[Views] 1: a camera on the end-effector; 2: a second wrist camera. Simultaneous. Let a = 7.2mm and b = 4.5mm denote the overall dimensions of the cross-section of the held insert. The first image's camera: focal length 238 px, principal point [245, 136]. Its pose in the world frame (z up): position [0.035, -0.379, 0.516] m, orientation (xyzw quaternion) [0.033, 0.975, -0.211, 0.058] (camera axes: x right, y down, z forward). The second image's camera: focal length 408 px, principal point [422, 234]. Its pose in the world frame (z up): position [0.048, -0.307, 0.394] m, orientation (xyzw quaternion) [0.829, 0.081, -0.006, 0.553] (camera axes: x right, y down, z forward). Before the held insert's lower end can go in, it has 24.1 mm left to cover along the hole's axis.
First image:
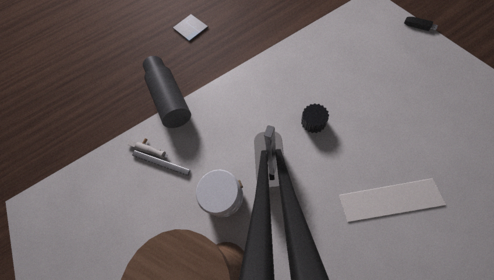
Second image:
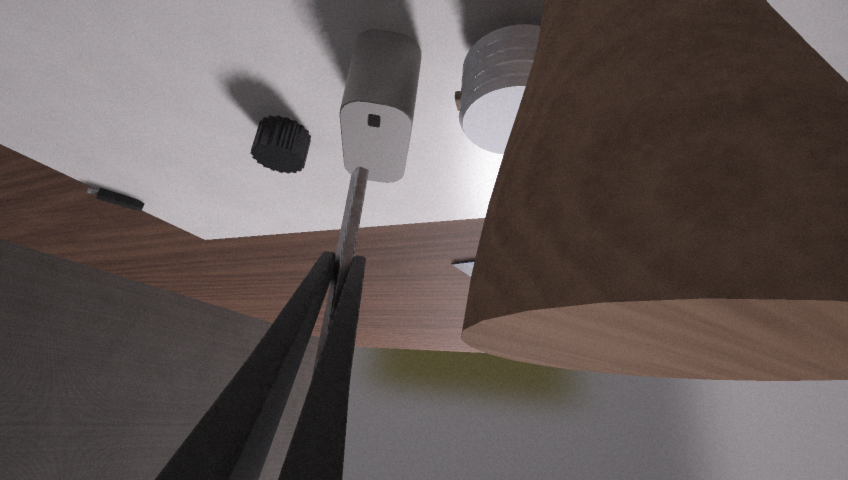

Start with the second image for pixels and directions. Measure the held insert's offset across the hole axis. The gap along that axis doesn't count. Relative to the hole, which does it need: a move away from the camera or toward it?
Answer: away
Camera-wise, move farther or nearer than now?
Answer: Farther
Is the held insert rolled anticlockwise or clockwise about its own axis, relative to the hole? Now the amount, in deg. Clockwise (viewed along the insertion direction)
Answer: 23° clockwise
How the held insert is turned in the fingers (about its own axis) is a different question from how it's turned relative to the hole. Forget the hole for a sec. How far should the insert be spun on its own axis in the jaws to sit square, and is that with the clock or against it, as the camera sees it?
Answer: 23 degrees against the clock
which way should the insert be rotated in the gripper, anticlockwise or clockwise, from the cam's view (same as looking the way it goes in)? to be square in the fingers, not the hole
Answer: anticlockwise
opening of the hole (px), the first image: [271, 176]
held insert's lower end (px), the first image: [272, 170]
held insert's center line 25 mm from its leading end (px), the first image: [272, 161]
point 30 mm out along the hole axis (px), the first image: [270, 166]
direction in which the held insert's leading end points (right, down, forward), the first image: [0.13, 0.41, 0.90]
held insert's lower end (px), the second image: [360, 171]
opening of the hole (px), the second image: [374, 120]
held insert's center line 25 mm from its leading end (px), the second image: [348, 235]
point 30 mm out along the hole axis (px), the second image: [361, 189]
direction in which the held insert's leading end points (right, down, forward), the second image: [0.10, -0.92, 0.39]
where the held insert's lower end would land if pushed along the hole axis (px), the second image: [370, 117]
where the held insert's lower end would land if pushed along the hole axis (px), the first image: [273, 177]
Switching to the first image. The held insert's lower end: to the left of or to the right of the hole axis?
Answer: right
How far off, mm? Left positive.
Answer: -1.5 mm
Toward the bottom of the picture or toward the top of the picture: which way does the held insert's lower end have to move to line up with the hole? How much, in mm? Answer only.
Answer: 1.6 mm up
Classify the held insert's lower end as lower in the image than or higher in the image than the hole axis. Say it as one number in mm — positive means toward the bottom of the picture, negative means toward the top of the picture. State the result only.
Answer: 1.6
